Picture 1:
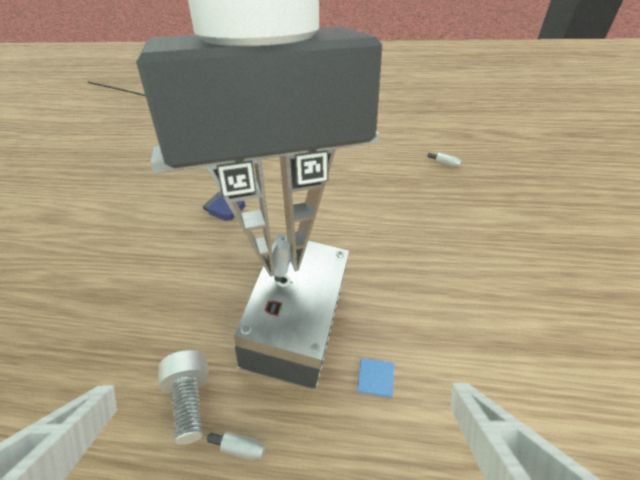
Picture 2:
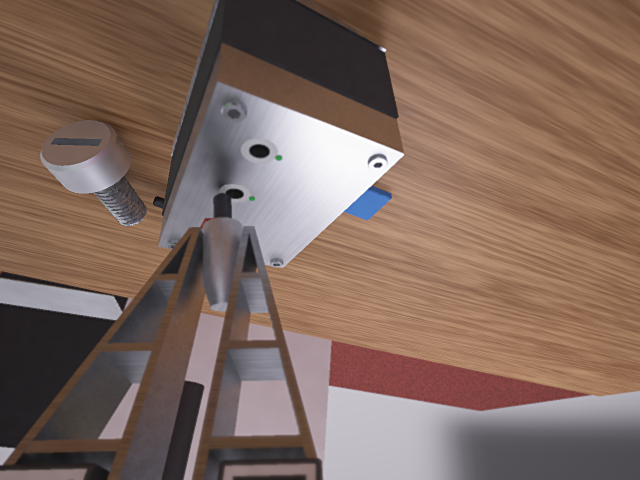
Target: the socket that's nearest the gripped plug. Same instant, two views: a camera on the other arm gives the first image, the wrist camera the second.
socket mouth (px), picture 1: [283, 280]
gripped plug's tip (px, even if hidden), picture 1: [277, 279]
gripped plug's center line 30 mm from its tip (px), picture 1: [282, 250]
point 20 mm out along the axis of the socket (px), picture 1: [284, 261]
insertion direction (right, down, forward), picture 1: [-0.10, 0.65, 0.75]
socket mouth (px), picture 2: [234, 193]
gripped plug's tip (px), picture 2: [222, 196]
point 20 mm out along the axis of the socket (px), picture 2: [231, 250]
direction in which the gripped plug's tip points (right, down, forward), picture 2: [-0.14, -0.89, 0.44]
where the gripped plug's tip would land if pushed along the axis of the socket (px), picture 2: [222, 192]
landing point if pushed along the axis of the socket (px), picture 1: [277, 280]

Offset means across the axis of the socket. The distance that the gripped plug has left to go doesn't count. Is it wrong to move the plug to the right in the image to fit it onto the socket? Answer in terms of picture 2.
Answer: No

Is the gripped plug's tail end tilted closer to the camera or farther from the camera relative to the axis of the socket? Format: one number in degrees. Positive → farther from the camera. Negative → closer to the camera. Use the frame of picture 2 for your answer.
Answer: 0.5

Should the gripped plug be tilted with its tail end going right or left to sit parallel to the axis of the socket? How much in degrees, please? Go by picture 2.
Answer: left, 5.0°

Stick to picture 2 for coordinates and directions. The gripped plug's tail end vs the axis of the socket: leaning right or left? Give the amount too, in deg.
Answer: right, 5.0°
